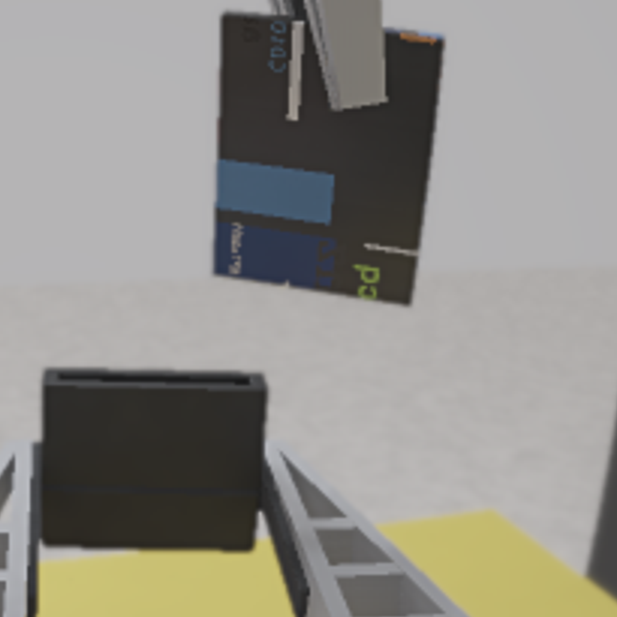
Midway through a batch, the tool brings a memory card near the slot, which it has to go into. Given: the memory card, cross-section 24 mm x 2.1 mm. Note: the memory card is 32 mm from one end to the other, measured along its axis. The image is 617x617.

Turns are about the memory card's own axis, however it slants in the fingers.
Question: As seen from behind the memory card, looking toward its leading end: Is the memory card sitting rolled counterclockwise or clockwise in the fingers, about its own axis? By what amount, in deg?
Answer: 23.0 deg clockwise

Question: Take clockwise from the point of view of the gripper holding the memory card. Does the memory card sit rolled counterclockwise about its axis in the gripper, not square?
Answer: no

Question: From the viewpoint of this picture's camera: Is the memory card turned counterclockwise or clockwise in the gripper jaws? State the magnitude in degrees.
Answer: 23.0 deg clockwise
